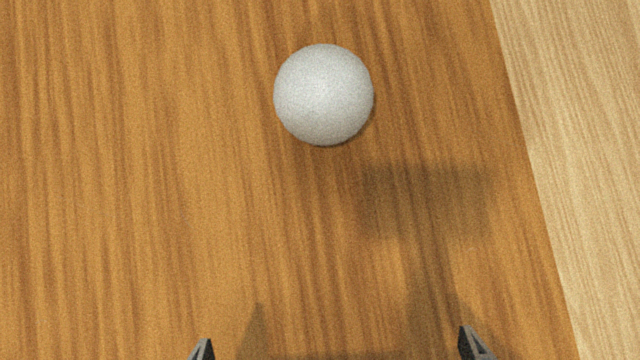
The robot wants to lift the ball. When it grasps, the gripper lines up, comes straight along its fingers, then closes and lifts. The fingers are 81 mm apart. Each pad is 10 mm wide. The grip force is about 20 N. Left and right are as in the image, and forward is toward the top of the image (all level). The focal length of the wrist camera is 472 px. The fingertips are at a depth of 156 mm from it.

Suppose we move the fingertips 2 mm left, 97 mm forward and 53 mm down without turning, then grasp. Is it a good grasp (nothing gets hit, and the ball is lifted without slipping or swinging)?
Yes

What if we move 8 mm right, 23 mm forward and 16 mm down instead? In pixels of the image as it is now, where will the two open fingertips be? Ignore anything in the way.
[248, 277] and [465, 266]

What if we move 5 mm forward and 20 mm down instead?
[226, 324] and [443, 313]
